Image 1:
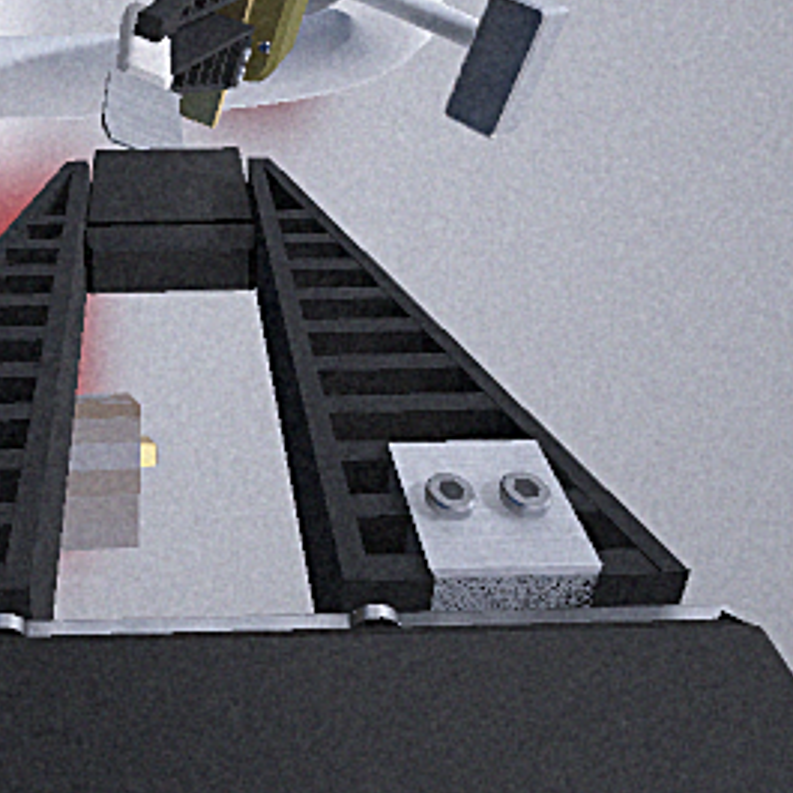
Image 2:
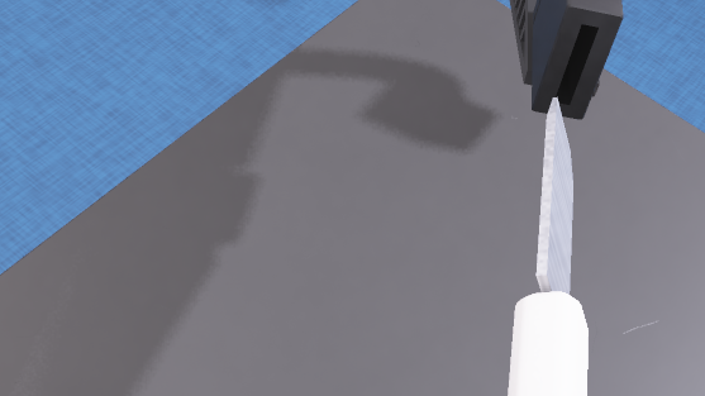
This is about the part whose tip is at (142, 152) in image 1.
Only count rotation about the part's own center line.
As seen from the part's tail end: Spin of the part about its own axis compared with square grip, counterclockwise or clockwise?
Counterclockwise
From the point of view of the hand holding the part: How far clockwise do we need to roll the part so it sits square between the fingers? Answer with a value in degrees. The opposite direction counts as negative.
+11
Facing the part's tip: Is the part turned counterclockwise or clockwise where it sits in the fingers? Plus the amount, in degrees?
Clockwise, 11°
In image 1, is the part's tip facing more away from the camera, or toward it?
Toward
